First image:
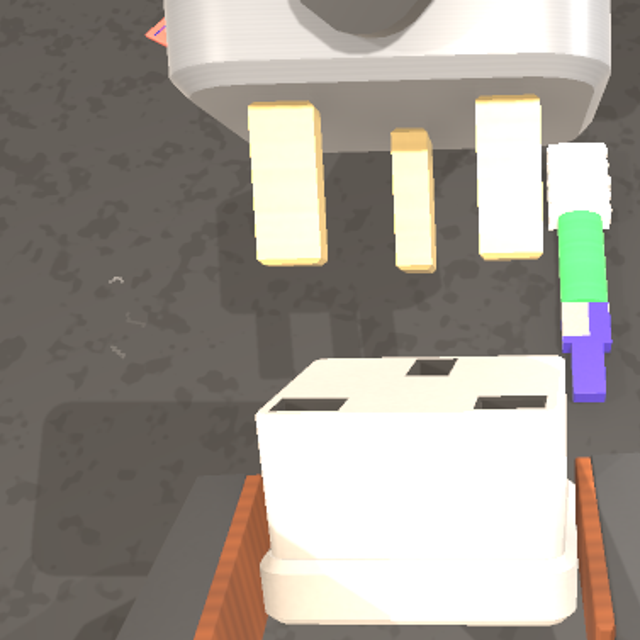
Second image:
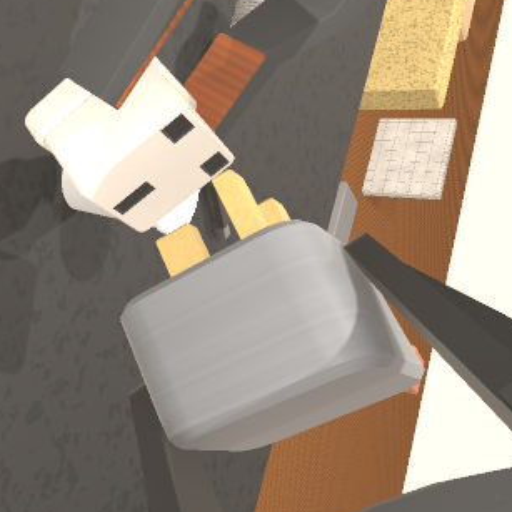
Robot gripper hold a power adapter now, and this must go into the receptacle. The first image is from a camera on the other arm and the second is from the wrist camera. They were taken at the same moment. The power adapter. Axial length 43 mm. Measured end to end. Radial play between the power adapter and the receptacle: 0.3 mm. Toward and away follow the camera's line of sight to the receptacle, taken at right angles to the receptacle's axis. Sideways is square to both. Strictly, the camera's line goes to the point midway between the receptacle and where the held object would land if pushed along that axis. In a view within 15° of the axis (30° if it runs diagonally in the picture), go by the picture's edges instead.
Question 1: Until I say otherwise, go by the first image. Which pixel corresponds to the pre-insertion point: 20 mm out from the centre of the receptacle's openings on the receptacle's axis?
[411, 204]

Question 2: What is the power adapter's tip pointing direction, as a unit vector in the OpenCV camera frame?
[0.03, 0.99, 0.15]

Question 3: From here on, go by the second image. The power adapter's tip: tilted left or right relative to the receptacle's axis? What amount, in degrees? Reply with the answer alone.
11° right

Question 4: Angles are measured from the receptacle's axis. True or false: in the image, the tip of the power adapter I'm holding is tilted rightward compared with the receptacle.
True

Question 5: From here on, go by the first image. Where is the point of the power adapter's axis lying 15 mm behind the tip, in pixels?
[405, 125]

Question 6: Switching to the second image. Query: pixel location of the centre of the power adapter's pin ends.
[206, 215]

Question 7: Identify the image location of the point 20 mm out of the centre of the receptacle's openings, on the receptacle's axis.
[214, 246]

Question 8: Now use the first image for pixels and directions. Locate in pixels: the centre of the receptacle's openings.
[422, 381]

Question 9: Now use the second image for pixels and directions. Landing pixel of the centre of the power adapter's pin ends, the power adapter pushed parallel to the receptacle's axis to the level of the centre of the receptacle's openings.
[170, 169]

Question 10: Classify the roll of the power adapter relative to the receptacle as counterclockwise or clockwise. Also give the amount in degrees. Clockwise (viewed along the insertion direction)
5° counterclockwise

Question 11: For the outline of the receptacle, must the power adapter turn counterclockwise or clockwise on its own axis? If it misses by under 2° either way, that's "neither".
clockwise

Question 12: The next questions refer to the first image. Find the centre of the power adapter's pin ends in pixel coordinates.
[411, 267]

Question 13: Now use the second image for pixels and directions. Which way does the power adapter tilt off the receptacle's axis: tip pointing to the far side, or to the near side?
near side

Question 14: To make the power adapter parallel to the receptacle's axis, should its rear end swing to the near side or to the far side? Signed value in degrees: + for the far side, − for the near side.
-2

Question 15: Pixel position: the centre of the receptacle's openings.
[161, 176]

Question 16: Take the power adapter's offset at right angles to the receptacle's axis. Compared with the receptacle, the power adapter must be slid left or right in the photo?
Left

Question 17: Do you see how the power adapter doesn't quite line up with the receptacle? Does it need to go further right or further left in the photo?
It needs to go further left.

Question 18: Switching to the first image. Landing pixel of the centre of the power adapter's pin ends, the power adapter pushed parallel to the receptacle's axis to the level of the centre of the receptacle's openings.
[419, 387]

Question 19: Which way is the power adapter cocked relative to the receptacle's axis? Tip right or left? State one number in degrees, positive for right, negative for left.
-1

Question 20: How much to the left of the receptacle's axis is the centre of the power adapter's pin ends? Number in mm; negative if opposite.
0.5
